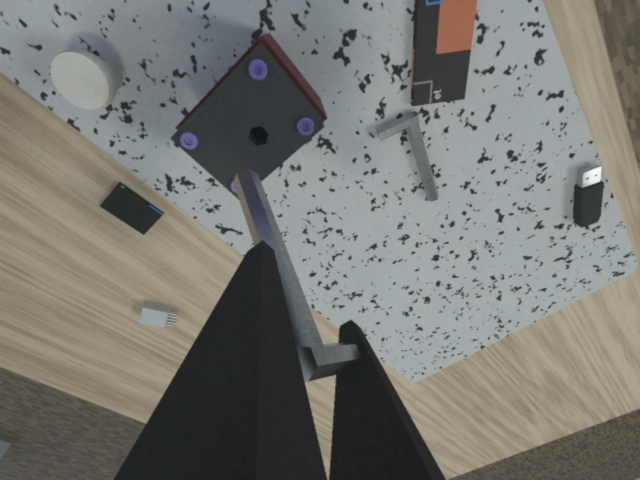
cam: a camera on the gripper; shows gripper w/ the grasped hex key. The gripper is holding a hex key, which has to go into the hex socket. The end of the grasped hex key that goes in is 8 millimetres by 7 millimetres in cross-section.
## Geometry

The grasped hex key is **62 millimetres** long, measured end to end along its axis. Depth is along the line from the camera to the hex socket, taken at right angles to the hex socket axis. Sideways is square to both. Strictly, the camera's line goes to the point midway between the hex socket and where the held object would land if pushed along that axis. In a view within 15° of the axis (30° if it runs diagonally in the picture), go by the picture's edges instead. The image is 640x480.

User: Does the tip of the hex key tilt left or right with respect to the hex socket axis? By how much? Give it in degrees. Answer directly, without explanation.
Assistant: 27° left
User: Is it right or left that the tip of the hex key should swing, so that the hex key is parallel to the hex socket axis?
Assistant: Right
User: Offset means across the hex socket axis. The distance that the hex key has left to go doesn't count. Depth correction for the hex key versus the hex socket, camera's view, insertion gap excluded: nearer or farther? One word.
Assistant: nearer
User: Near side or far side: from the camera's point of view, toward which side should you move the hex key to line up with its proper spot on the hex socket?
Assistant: Near side
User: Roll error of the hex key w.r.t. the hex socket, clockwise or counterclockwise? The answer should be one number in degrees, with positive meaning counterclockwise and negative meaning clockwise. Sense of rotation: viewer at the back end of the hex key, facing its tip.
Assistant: -1
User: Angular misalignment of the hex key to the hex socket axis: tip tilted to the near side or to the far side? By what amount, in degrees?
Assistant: 17° to the near side
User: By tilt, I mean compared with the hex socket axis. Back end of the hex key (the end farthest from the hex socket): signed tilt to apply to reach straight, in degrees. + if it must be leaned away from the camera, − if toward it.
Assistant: -17°
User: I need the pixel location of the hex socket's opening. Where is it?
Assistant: (258, 135)
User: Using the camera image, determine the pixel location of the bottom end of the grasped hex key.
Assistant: (245, 177)
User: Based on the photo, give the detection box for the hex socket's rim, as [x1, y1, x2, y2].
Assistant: [248, 126, 268, 145]
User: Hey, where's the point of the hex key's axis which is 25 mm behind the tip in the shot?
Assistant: (268, 242)
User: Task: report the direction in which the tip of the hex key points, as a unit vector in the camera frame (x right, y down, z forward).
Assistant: [-0.36, -0.81, 0.45]
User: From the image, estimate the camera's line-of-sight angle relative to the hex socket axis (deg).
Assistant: 17
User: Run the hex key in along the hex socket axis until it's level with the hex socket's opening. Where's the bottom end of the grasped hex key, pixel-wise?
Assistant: (257, 140)
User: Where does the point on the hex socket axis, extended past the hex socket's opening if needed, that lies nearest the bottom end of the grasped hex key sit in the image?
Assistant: (246, 171)
